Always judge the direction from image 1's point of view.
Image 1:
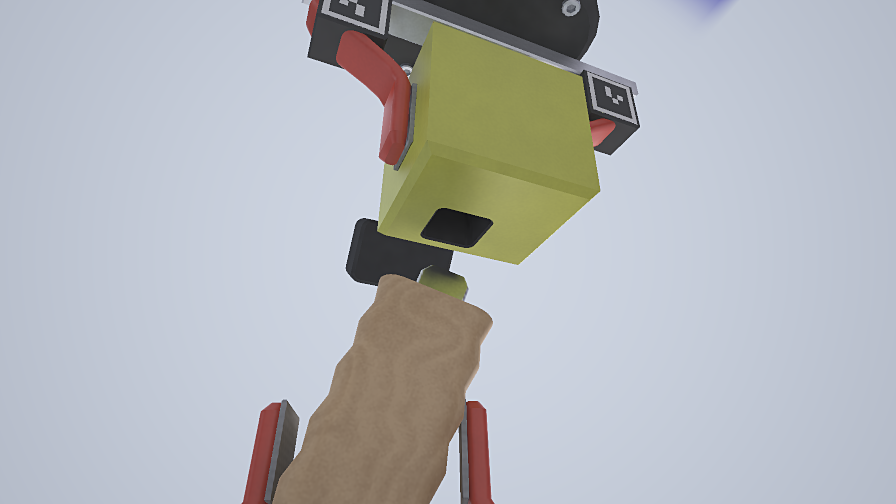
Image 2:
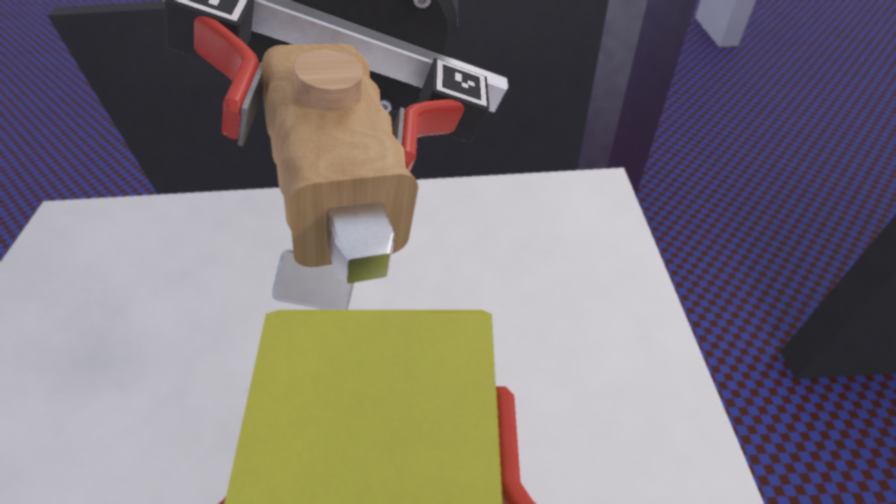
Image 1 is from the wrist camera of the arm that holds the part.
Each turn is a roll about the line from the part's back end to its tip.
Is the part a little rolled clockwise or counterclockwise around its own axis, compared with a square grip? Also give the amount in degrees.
Clockwise, 12°
